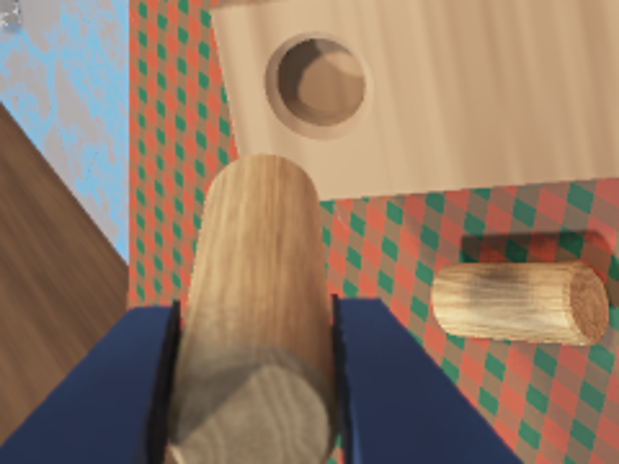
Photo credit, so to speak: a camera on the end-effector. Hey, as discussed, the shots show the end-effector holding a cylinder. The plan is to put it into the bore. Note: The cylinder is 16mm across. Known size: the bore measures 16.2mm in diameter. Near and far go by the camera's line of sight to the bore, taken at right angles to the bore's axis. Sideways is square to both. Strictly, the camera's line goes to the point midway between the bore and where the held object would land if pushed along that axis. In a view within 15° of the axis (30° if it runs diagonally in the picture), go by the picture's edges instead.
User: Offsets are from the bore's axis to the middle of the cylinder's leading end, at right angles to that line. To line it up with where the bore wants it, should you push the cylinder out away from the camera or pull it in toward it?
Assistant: Pull in
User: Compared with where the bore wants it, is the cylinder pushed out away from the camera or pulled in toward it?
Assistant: Pushed out
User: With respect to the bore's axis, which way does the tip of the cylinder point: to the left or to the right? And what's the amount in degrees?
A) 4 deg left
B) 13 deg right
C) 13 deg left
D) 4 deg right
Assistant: C
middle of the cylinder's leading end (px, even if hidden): (262,204)
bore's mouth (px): (318,86)
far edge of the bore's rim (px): (298,123)
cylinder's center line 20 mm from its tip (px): (258,293)
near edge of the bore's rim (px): (339,47)
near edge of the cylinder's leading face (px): (283,162)
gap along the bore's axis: 30.5 mm
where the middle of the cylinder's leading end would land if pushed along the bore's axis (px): (306,119)
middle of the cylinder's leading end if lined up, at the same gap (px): (277,163)
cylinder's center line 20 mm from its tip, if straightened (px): (218,289)
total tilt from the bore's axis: 14 deg
